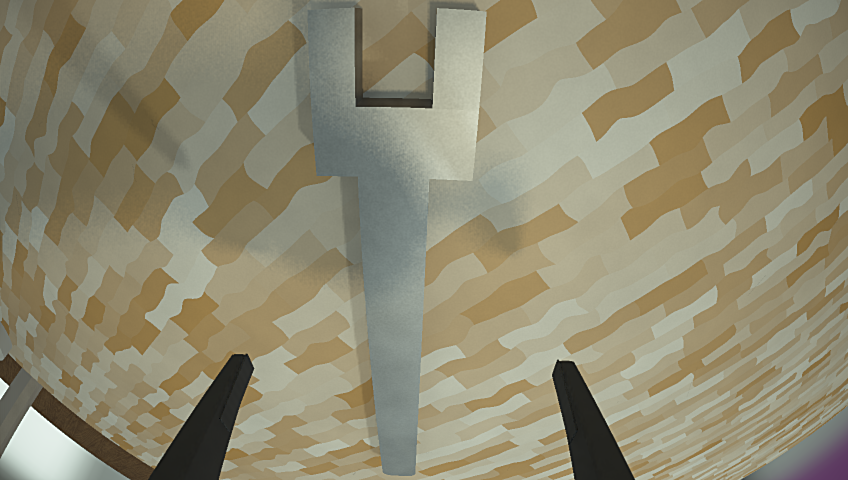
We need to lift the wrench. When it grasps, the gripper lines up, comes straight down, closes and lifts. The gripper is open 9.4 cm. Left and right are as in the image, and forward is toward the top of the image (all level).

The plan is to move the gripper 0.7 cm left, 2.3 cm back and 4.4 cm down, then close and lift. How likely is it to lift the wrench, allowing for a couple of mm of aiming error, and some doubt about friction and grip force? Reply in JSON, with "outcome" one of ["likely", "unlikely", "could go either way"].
{"outcome": "likely"}

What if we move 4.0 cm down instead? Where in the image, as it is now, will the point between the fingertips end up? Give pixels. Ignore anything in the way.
(405, 284)

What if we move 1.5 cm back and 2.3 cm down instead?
(404, 347)

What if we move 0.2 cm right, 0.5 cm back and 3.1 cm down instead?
(409, 310)

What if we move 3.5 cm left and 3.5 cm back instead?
(309, 421)

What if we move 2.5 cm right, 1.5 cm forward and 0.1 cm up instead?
(490, 338)

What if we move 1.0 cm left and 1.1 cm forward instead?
(359, 343)

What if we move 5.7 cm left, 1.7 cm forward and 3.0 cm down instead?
(242, 259)

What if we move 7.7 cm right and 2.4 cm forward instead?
(666, 306)
